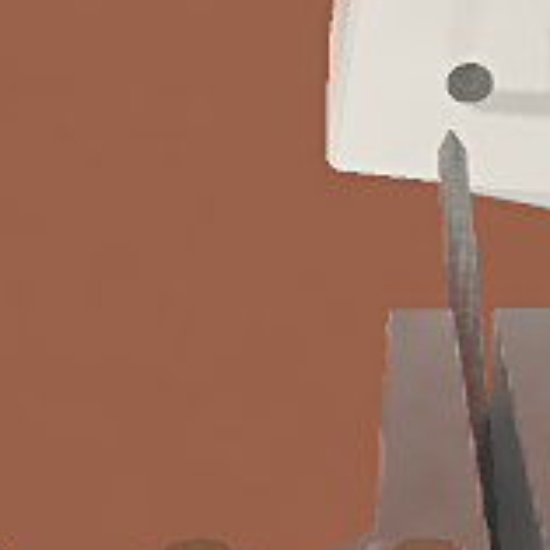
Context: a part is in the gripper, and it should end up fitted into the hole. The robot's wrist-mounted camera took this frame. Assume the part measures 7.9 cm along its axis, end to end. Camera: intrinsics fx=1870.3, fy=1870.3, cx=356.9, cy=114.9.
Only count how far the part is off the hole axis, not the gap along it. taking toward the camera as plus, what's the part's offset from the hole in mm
-2.0 mm
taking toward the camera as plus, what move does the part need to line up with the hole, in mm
+2.0 mm
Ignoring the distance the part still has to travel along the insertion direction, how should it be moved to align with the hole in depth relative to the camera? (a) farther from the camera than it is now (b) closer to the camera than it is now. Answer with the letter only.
b
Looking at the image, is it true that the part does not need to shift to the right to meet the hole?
No
